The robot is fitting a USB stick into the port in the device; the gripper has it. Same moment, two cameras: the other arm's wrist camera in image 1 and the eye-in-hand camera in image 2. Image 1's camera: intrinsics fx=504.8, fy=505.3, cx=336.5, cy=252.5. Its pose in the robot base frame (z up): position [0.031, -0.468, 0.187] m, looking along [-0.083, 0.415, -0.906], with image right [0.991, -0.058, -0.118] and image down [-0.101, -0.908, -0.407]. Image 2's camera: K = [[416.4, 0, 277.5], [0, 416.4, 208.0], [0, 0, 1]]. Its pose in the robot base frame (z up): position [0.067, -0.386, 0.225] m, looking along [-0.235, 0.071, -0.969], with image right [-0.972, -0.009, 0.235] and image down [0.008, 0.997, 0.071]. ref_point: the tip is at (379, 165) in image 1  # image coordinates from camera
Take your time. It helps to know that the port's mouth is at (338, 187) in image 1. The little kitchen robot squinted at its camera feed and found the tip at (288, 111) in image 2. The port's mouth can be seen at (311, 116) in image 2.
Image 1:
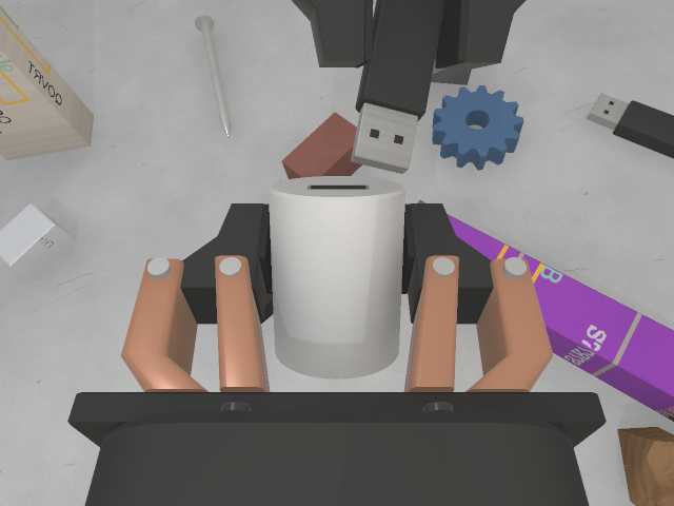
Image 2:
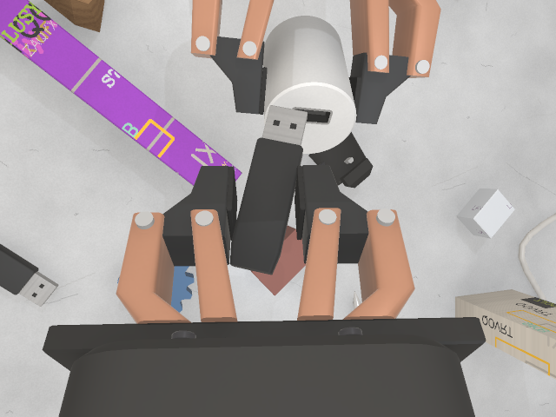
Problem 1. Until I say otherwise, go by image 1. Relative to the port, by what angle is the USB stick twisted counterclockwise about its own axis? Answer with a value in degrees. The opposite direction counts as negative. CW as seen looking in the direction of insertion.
6.7
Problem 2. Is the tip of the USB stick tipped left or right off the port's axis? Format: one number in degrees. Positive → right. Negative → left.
-9.8
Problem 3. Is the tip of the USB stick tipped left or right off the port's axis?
Left
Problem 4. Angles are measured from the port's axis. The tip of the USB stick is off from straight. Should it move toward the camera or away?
away
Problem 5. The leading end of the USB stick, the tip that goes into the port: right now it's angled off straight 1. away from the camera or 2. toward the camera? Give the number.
2
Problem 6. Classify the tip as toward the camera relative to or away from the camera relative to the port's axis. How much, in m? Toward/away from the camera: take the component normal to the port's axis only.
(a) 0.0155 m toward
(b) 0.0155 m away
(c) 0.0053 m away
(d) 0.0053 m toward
d
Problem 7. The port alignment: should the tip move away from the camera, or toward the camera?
Away
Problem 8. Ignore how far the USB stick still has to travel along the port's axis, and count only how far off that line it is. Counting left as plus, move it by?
9.0 mm
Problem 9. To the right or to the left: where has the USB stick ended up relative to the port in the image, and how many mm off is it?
To the right, 9.0 mm
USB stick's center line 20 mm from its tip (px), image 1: (395, 78)
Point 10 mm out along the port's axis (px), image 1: (338, 142)
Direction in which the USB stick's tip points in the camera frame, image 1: [-0.19, 0.97, -0.15]
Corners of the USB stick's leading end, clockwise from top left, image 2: (269, 104), (307, 111), (307, 118), (270, 111)
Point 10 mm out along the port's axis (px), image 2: (313, 136)
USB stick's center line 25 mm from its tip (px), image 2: (271, 185)
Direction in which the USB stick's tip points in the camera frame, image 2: [0.22, -0.95, 0.23]
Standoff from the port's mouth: 0.0056 m
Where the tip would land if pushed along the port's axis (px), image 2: (288, 100)
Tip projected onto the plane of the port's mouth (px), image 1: (378, 191)
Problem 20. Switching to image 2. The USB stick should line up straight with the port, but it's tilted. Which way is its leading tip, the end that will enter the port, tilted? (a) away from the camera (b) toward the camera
b
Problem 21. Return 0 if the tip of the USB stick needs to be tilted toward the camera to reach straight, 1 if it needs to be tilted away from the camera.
1
